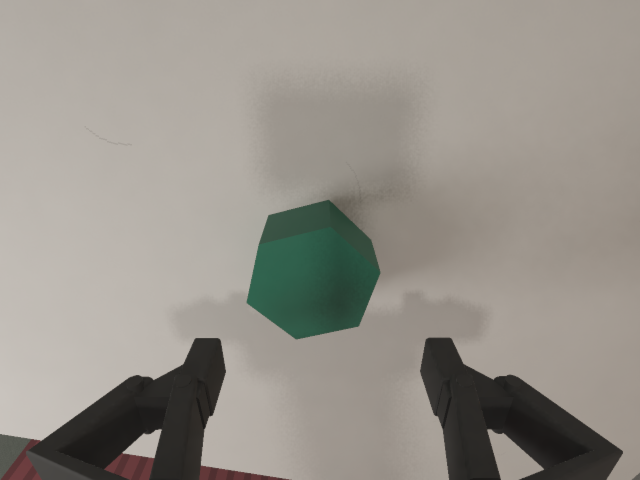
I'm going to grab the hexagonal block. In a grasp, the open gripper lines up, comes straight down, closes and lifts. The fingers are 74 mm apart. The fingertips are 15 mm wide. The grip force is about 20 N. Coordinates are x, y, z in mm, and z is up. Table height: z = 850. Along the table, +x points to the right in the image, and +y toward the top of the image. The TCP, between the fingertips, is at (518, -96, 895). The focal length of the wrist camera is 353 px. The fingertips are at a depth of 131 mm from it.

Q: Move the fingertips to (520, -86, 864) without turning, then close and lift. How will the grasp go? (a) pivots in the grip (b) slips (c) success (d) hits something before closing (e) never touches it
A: c

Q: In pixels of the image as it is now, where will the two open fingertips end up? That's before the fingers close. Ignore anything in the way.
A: (244, 285) and (413, 285)

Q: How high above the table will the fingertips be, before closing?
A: 14 mm

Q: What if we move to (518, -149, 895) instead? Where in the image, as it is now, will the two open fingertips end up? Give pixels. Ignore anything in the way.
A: (238, 444) and (406, 443)

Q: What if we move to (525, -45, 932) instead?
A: (184, 307) and (532, 307)

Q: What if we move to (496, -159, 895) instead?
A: (192, 457) and (355, 457)

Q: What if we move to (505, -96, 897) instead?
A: (189, 358) and (390, 358)

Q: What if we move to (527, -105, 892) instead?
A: (253, 365) and (441, 364)

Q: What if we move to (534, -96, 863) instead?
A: (276, 301) and (439, 300)
